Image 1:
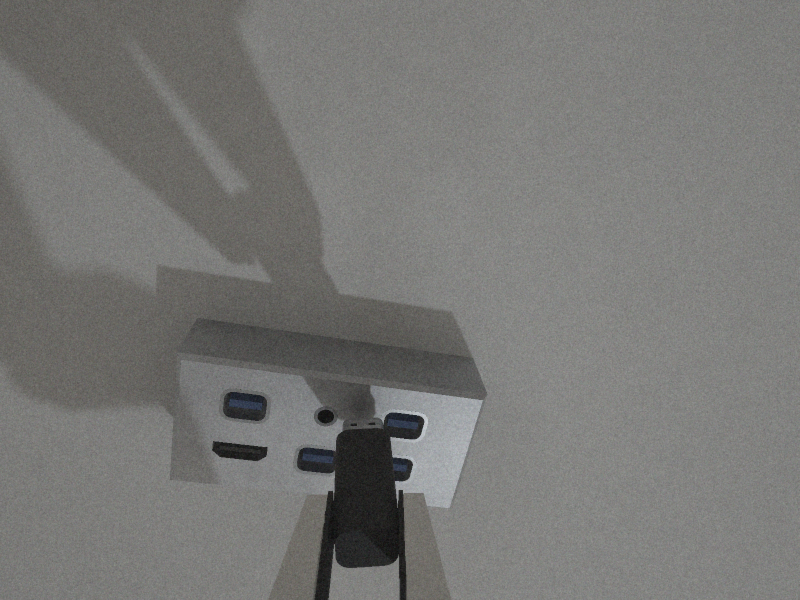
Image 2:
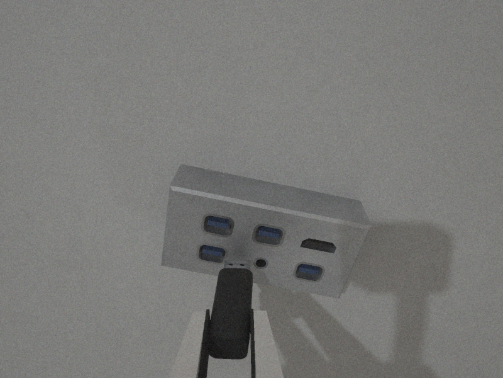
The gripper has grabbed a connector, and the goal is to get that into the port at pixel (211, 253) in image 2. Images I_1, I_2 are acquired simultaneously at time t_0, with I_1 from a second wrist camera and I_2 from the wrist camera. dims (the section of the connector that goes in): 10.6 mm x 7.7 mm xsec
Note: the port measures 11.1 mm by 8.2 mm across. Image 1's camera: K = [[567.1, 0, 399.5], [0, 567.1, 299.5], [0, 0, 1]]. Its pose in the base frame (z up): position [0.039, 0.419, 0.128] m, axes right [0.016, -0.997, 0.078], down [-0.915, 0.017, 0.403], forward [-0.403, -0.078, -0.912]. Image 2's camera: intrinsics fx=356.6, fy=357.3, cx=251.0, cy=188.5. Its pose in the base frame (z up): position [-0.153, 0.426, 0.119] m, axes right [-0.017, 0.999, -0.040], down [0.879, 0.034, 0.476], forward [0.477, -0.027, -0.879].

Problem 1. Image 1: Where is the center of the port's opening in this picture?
x=403, y=426

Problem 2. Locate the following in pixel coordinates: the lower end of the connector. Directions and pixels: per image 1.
x=363, y=429

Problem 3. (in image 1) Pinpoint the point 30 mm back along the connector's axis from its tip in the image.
x=365, y=514

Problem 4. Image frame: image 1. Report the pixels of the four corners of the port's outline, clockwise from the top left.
x=386, y=411, x=426, y=416, x=419, y=440, x=380, y=435

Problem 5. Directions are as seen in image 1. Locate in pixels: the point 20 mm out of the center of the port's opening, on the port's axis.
x=410, y=475

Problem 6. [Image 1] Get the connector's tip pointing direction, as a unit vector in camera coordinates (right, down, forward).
[-0.08, -0.40, 0.91]

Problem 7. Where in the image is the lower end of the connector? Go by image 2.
x=237, y=267

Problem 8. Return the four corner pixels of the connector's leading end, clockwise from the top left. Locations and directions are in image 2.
x=224, y=259, x=249, y=260, x=249, y=274, x=224, y=273

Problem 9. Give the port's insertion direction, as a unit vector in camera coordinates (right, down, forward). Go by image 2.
[0.04, -0.48, 0.88]

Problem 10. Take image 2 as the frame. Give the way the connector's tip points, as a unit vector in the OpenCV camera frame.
[0.04, -0.48, 0.88]

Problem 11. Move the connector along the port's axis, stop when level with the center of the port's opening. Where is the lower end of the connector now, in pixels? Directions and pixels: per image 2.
x=237, y=260

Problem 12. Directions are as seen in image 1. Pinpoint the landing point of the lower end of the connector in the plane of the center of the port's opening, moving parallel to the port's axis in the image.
x=362, y=419

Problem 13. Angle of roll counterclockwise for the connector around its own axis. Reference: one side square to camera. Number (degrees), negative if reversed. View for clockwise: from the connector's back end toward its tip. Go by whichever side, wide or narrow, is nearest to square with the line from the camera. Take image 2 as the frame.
6.1

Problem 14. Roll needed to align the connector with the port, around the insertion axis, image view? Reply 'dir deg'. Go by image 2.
cw 11.7

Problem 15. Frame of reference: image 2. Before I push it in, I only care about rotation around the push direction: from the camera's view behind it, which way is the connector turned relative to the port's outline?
Counterclockwise

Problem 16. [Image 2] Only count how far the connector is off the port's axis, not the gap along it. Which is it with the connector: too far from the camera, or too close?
Too far from the camera, 1 mm.

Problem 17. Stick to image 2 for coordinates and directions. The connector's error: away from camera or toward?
Away from the camera.

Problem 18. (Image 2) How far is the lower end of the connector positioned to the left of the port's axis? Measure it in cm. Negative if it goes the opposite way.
-1.1

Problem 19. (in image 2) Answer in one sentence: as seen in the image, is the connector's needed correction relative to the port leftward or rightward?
Its needed correction is leftward.

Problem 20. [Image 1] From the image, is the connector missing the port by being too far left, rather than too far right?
Yes

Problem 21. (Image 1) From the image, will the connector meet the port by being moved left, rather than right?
No
